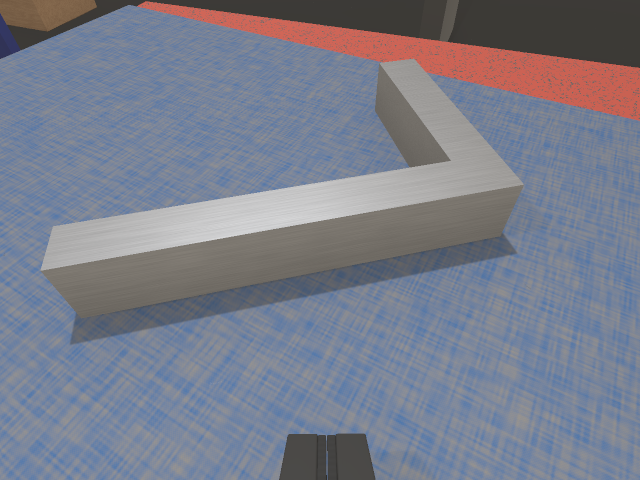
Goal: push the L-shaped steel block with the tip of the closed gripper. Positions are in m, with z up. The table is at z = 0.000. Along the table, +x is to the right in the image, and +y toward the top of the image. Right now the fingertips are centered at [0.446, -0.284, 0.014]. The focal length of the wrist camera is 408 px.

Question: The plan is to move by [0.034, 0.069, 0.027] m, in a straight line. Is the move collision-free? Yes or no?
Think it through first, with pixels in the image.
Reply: Path of the gripper's tip: [327, 465] to [435, 189]
Height above the table: 0.014 m to 0.041 m
Nothing is in the way.
Answer: Yes

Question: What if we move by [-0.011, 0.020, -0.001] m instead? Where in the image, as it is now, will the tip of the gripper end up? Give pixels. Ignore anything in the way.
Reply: [287, 385]

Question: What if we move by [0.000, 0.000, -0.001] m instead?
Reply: [327, 465]

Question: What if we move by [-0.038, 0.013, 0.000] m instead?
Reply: [179, 410]
